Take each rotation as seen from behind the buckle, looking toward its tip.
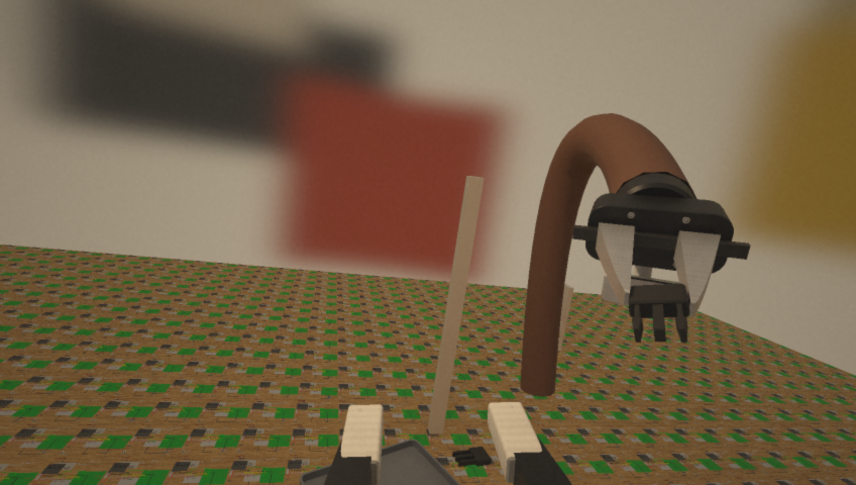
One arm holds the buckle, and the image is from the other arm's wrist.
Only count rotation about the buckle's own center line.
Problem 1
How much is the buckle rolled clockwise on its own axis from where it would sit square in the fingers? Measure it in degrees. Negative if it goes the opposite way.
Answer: 14
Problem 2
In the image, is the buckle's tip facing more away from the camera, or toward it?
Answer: toward
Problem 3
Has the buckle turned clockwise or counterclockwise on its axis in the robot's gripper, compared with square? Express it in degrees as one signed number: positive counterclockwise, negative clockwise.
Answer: -14
